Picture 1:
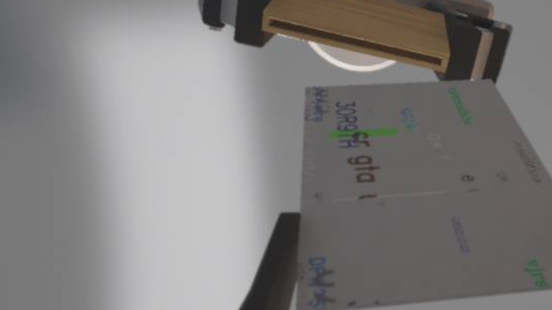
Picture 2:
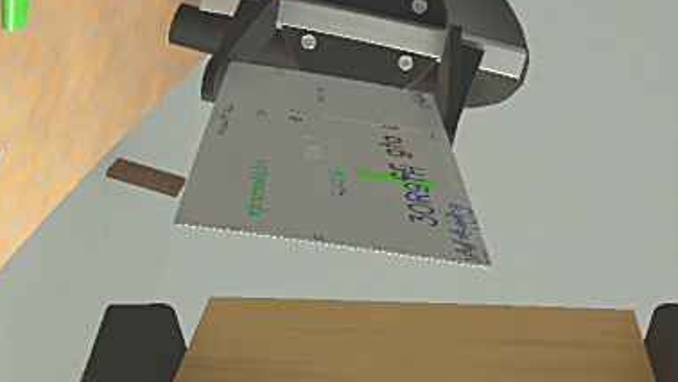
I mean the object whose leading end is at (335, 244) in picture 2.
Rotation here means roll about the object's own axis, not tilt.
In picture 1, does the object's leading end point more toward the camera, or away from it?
Away
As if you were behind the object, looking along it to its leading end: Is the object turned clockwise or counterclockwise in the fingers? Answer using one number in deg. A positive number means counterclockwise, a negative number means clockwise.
0
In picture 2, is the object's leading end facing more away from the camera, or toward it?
Toward
